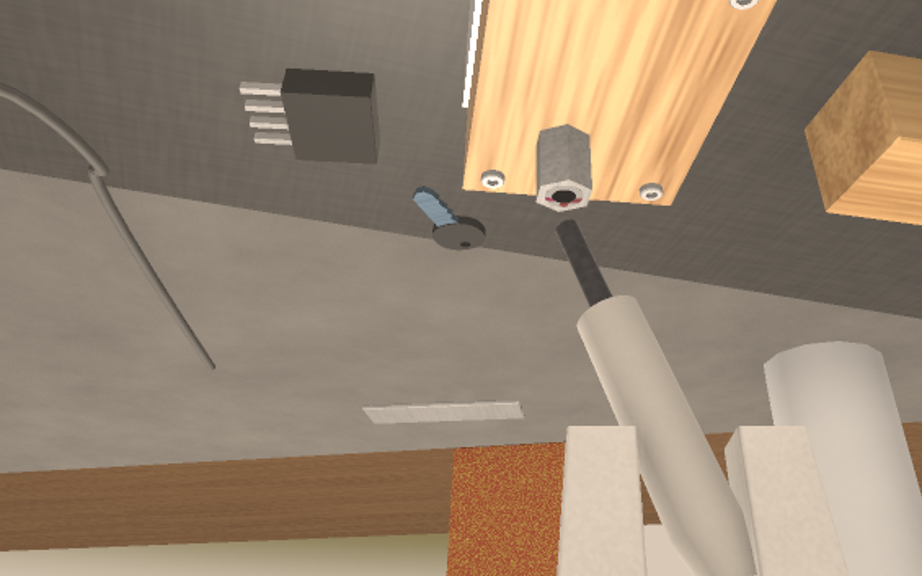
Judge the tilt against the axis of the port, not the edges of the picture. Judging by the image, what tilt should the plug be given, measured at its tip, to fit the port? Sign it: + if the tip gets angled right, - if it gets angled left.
20°

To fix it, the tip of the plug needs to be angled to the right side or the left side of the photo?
It needs to be angled to the right side.

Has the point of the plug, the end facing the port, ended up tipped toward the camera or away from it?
Away from it

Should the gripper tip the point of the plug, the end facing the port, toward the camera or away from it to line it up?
Toward the camera
